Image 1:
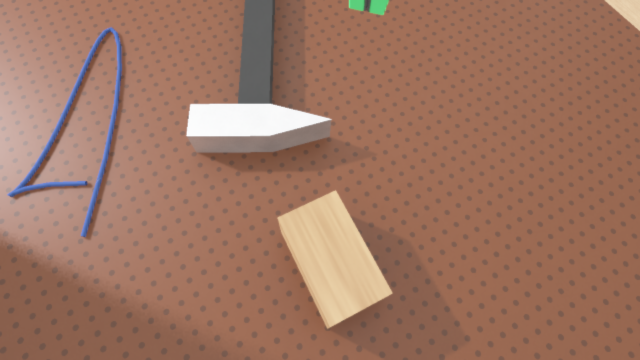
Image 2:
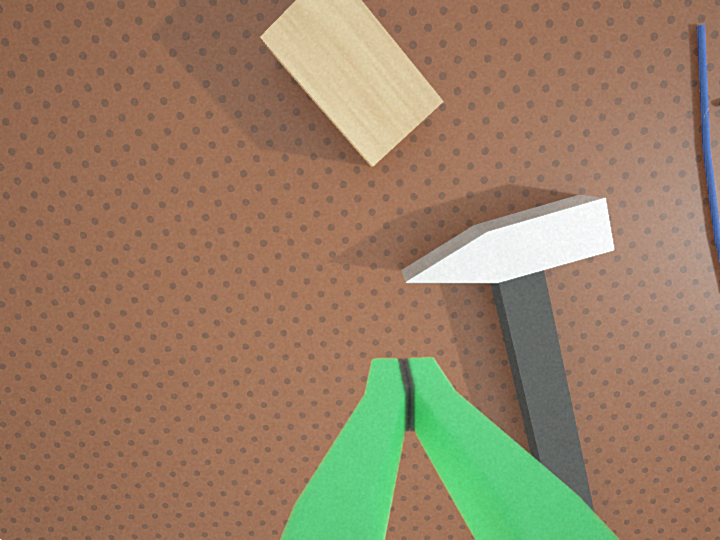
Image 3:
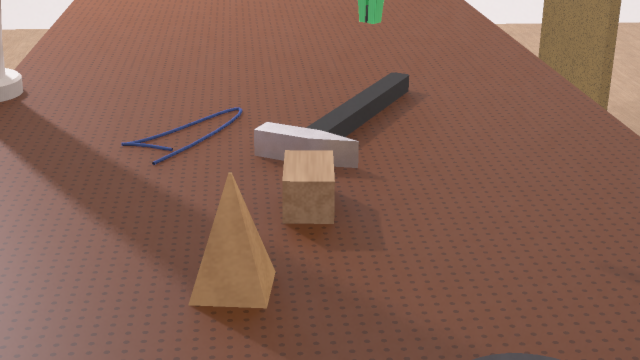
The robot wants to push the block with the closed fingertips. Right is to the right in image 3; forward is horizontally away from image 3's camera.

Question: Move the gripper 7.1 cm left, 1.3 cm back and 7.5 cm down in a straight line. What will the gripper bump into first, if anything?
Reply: Nothing
